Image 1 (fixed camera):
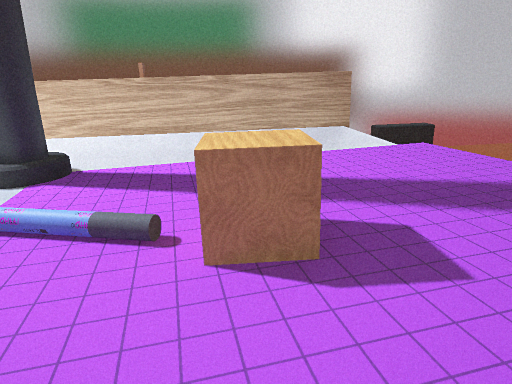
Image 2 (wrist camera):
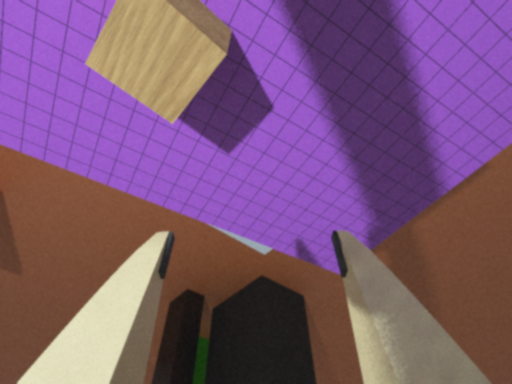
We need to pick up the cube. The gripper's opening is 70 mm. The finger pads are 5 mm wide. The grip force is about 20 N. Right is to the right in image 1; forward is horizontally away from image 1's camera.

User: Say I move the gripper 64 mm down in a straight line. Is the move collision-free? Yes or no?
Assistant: Yes
